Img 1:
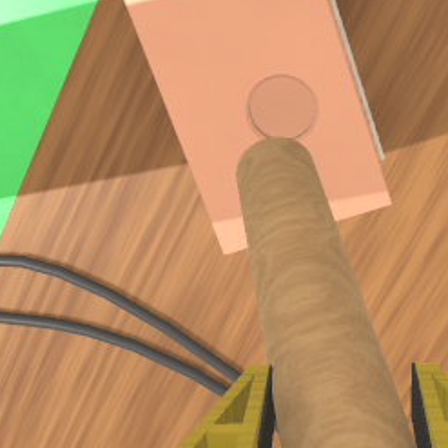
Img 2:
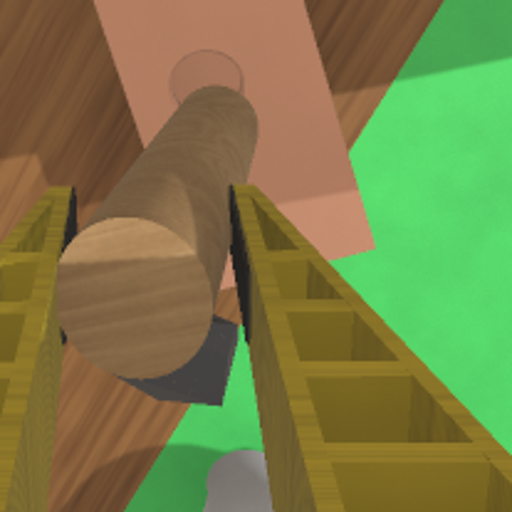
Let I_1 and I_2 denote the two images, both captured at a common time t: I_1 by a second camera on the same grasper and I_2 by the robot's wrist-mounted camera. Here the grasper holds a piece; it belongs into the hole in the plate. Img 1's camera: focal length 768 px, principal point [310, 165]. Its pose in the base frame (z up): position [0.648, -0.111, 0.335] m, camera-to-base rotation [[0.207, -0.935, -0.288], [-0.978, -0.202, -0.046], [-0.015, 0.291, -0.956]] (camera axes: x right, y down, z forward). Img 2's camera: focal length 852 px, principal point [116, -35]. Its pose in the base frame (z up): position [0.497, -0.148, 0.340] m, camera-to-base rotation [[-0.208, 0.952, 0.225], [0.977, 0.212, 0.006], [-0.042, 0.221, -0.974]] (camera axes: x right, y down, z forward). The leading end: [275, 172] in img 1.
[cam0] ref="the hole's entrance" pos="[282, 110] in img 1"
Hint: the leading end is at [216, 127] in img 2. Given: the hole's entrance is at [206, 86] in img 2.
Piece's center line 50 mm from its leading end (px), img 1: [303, 279]
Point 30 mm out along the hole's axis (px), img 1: [277, 133]
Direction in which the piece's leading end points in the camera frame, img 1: [-0.16, -0.47, 0.87]
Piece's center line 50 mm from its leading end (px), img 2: [191, 177]
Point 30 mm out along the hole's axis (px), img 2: [213, 124]
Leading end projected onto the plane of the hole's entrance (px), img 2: [205, 66]
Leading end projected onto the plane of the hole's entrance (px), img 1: [283, 130]

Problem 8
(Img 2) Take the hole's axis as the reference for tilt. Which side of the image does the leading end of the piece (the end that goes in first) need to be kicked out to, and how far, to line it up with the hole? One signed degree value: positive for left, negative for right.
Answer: 8°

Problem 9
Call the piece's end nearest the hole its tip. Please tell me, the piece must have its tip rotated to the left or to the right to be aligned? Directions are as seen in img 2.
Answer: To the left.

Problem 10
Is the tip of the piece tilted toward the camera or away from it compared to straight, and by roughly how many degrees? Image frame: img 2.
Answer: Away from the camera, 13°

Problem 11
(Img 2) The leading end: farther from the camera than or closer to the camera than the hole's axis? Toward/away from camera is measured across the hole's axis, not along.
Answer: Closer
